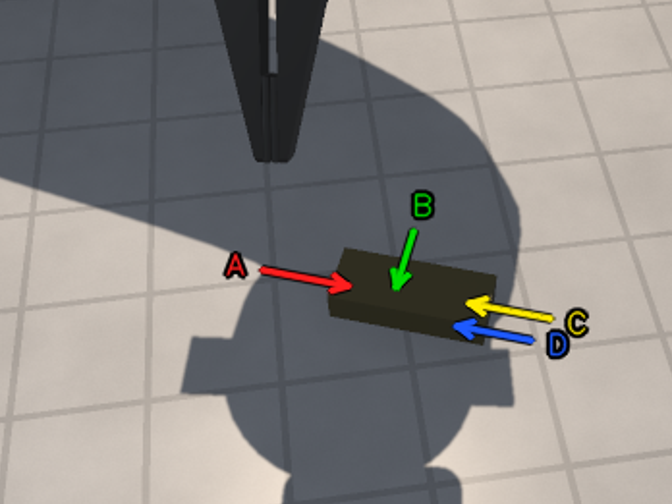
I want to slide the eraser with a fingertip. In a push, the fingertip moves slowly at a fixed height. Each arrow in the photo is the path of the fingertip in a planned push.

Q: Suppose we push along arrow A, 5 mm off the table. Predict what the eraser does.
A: It slides along with almost no turn.
